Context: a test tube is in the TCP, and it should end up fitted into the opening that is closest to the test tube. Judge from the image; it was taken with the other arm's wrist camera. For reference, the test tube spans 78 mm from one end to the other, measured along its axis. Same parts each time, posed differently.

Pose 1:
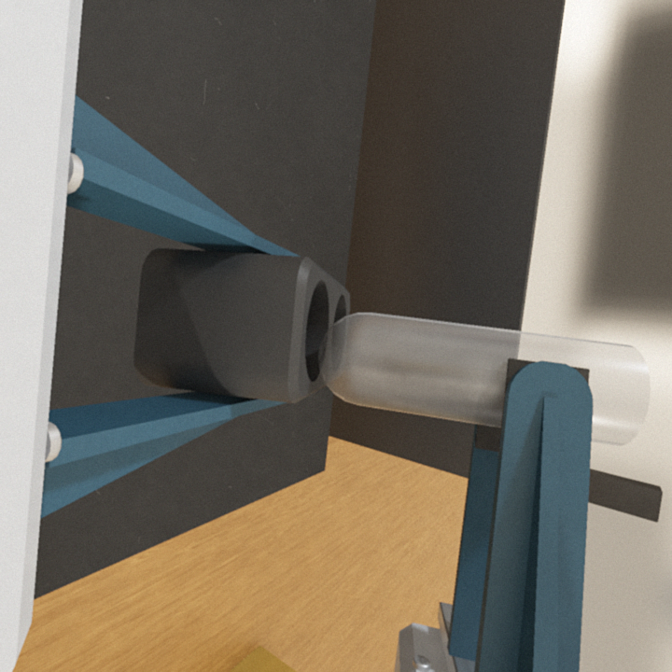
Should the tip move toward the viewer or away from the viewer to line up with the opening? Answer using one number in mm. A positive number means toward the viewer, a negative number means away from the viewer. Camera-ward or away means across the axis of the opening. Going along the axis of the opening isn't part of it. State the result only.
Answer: 4.1

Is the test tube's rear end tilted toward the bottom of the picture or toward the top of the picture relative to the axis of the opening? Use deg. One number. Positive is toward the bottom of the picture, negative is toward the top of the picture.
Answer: 2

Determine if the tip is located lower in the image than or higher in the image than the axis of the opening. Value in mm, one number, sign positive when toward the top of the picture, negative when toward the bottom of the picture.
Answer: -5.8
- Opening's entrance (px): (318, 331)
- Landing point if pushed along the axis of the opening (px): (319, 352)

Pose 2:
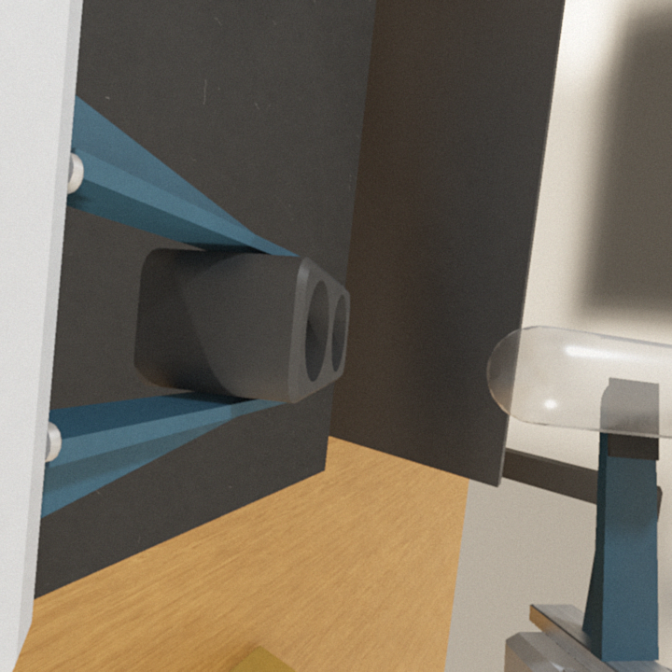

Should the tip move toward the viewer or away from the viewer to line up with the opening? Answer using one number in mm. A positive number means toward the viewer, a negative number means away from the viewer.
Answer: -1.0

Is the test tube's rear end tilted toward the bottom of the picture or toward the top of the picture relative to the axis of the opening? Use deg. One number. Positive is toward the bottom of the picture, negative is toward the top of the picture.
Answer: 2

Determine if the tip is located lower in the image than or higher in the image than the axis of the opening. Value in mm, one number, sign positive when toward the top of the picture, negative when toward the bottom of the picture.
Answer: -5.6
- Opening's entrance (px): (318, 331)
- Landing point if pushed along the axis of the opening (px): (315, 351)

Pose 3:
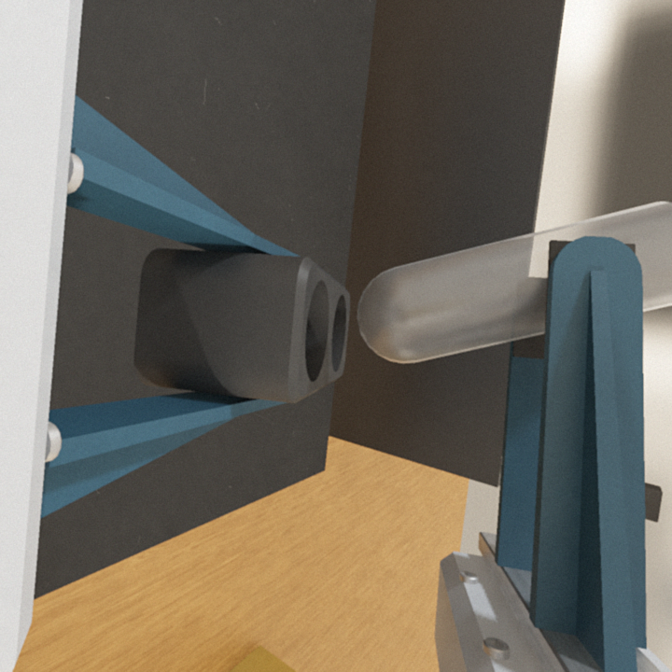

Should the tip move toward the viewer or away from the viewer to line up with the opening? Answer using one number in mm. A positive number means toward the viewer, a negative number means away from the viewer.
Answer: 0.5

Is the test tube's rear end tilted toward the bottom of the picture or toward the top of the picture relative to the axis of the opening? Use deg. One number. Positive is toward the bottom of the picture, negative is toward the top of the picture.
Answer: -18

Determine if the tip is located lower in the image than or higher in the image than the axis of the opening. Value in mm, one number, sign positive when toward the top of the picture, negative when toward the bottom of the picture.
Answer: 2.4
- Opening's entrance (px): (318, 331)
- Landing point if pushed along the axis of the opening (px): (319, 322)

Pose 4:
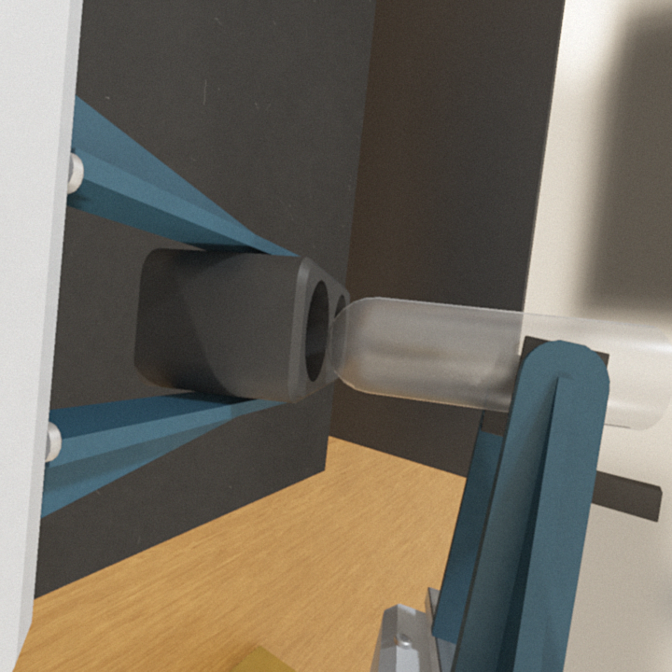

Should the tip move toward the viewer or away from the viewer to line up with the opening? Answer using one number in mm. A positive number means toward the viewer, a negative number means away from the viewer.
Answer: 0.5

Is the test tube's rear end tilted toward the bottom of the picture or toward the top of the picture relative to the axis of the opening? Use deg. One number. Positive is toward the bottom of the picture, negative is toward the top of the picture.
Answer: 2

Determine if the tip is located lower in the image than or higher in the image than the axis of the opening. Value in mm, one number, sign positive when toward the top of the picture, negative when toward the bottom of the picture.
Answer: -2.0
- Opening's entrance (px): (318, 331)
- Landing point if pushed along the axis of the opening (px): (318, 338)
